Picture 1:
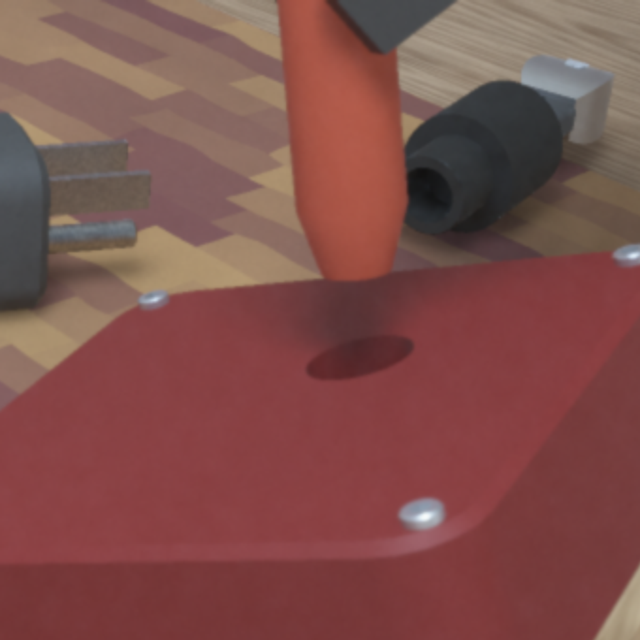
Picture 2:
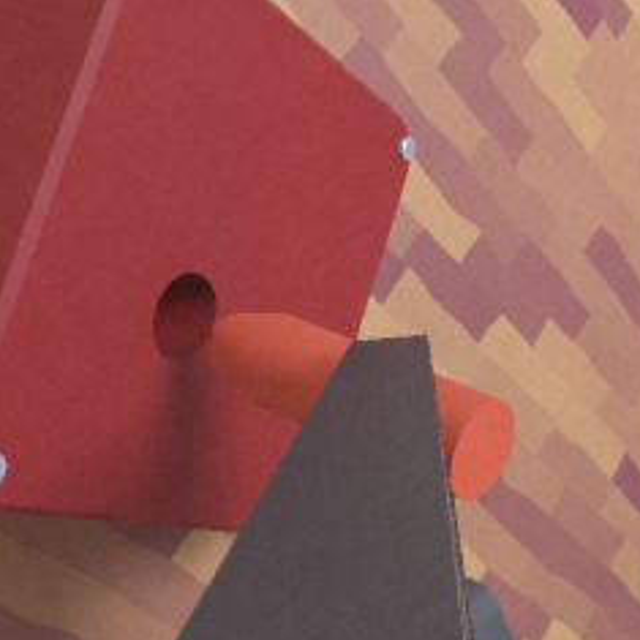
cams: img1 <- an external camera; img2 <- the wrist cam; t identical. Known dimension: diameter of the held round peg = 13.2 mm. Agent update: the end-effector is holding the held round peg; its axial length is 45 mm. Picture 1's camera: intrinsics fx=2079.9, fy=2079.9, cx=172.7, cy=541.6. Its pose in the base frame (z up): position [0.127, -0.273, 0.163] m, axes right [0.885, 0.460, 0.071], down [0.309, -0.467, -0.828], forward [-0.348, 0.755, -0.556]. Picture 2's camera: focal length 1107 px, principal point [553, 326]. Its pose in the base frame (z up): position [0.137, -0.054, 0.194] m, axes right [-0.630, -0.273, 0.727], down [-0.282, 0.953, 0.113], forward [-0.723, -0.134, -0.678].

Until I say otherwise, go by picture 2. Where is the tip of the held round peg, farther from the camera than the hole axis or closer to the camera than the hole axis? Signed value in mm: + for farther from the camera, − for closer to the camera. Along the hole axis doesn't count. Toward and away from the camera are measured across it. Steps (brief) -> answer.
Picture 2: tip at [232, 342], hole at [185, 317]
Picture 1: tip at [356, 271], hole at [359, 357]
Let g be the gap along the axis, d the offset away from picture 2's camera, and s the offset downward in picture 2
s ≈ 1.8 mm
In picture 2 it looks 7.0 mm out along the axis: 0.77 g + 0.63 d = 7.0
In picture 1 it looks 2.1 mm across the axis (right is positive): -0.91 d + 0.42 s = 2.1
Solving: g = 10.3 mm, d = -1.5 mm
Answer: -1.5
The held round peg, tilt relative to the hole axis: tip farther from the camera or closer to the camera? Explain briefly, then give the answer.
If it were straight, the held round peg would be seen about 53° from end-on
It's seen about 47° from end-on
Its back end leans 53 - 47 = 6° closer to the camera, so its tip points farther from the camera
Answer: farther
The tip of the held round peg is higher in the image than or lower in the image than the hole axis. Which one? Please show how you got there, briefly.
Tip at [232, 342], hole at [185, 317]
Gap along the axis ≈ 10.3 mm
Pushed straight in, it lands at [176, 327]
Its miss has a component of 12.1 px down in the image
Scale that way ≈ 6.82 px/mm
Offset = 12.1 / 6.82 = 1.8 mm
Answer: lower
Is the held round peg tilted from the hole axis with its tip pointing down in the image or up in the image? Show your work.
Tip at [232, 342]
30 mm back along its center line: [391, 410]
If it were straight, that would be at [412, 390]
The difference has a component of 24.9 px down in the image
At about 7.62 px/mm, that's 24.9 / 7.62 = 3.3 mm
Its back end leans asin(3.3 / 30) = 6° that way, so its tip points up in the image
Answer: up
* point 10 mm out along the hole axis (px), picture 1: [340, 280]
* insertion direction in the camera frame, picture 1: [0.26, 0.88, 0.39]
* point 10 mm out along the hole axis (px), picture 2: [240, 331]
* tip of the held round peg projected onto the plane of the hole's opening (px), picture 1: [375, 350]
